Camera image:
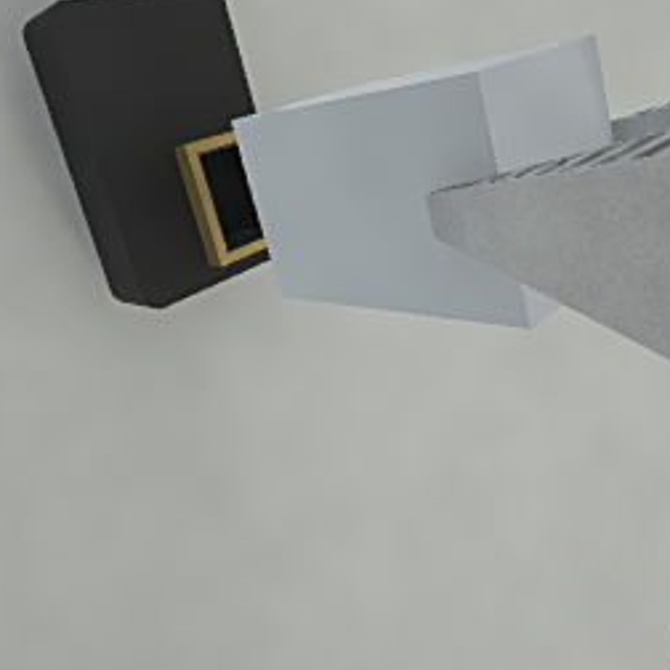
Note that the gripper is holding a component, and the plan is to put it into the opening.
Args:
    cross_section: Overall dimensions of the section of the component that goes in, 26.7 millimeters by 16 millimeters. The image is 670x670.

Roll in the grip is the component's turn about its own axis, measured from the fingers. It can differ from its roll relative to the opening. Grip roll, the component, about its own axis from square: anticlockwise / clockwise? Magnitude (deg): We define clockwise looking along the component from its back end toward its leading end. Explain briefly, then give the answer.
Across its leading end, its midline runs from [262, 146] to [287, 234]
Square in the fingers, that would run from [263, 146] to [286, 234]
So it's rolled about 1° anticlockwise
Final answer: Anticlockwise, 1°

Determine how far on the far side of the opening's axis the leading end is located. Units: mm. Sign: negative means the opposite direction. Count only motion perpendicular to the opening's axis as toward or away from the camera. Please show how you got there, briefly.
Leading end at [275, 190], opening at [240, 194]
Gap along the axis ≈ 15.0 mm
Pushed straight in, it lands at [245, 192]
Its miss has a component of 5.8 px further from the camera
Scale that way ≈ 2.95 px/mm
Offset = 5.8 / 2.95 = 2.0 mm
Final answer: +2.0

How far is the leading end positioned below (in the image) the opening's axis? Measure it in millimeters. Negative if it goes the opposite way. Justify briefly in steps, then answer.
Leading end at [275, 190], opening at [240, 194]
Gap along the axis ≈ 15.0 mm
Pushed straight in, it lands at [245, 192]
Its miss has a component of 1.4 px toward the top of the picture
Scale that way ≈ 3.44 px/mm
Offset = 1.4 / 3.44 = 0.4 mm
Final answer: -0.4
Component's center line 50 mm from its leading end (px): [404, 183]
